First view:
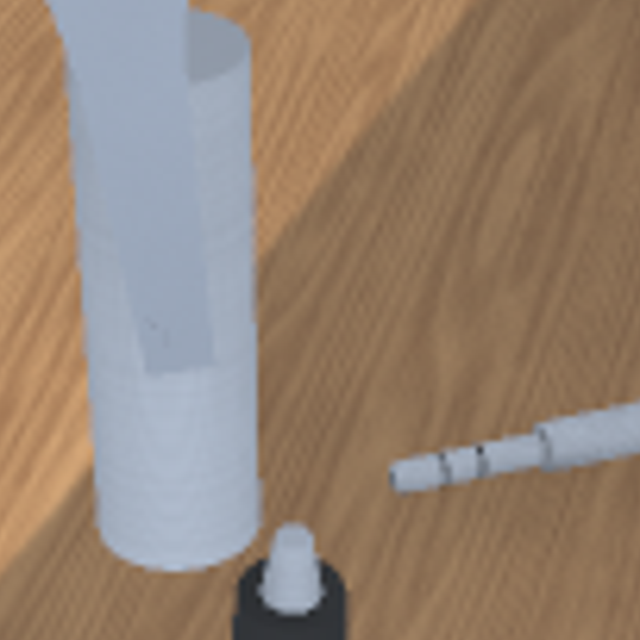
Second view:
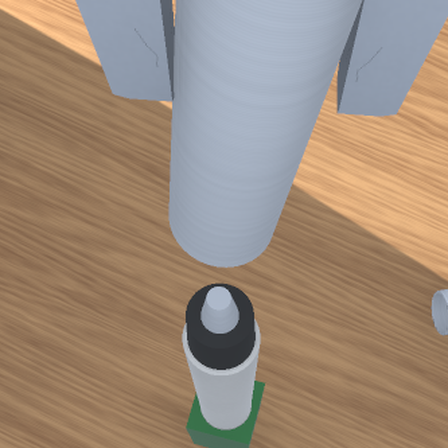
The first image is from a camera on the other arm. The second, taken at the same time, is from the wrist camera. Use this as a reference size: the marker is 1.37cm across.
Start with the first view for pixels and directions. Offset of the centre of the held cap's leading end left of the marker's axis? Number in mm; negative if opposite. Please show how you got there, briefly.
Lower end at (179, 523), marker at (293, 537)
Gap along the axis ≈ 3.2 mm
Pushed straight on, it lands at (179, 544)
Its miss has a component of 114.4 px left
Scale that way ≈ 9.19 px/mm
Offset = 114.4 / 9.19 = 12.4 mm
Answer: 12.4
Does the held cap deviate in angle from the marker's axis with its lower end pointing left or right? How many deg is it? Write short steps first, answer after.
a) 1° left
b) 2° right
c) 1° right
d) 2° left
Lower end at (179, 523)
10 mm back along its center line: (175, 448)
If it were straight, that would be at (178, 455)
The difference has a component of 3.5 px left
At about 9.51 px/mm, that's 3.5 / 9.51 = 0.4 mm
Its back end leans asin(0.4 / 10) = 2° that way, so its lower end points right
Answer: b
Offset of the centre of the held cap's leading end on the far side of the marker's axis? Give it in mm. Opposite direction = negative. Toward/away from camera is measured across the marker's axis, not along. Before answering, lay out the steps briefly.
The first view: lower end at (179, 523), marker at (293, 537)
The second view: lower end at (222, 218), marker at (218, 298)
Let g be the gap along the axis, d the offset away from the first view's camera, and s the offset to the right in the first view
s ≈ -12.4 mm
In the first view it looks 1.0 mm out along the axis: 0.72 g + 0.69 d + 0.02 s = 1.0
In the second view it looks 1.4 mm across the axis (right is positive): 0.97 d - 0.23 s = 1.4
Solving: g = 3.2 mm, d = -1.5 mm
Answer: -1.5
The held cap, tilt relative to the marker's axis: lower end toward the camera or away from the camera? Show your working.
If it were straight, the held cap would be seen about 47° from end-on
It's seen about 53° from end-on
Its back end leans 53 - 47 = 6° away from the camera, so its lower end points toward the camera
Answer: toward
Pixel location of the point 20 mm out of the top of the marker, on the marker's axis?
(299, 398)
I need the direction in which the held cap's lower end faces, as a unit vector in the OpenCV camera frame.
[0.06, 0.78, 0.63]
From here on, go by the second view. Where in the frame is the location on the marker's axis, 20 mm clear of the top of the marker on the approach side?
(215, 242)
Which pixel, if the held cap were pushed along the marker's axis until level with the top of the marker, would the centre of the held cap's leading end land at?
(222, 228)
